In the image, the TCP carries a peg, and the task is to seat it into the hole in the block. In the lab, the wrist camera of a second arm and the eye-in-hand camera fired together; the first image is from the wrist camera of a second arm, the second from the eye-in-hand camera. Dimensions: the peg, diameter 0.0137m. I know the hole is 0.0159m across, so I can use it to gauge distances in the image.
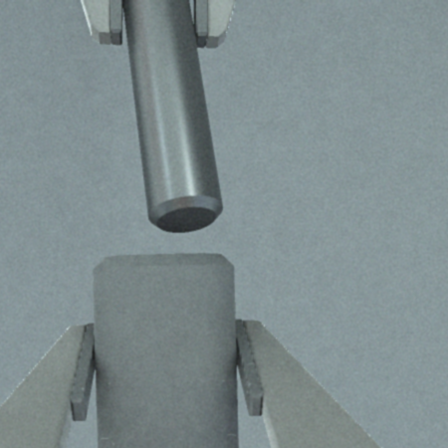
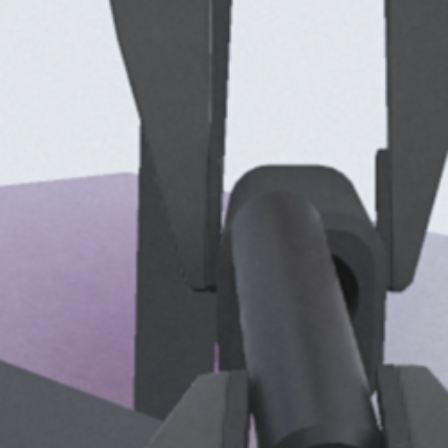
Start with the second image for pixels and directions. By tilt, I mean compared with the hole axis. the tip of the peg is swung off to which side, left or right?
left
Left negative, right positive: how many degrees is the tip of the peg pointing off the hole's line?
-5.0°
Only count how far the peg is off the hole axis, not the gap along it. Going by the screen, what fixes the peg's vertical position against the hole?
Bring it lower
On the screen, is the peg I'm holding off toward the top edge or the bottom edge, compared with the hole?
top
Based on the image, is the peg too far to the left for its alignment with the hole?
Yes
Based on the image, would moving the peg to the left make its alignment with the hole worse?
Yes
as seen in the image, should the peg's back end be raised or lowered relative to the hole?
it should be raised.
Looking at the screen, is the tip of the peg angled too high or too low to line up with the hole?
Too high
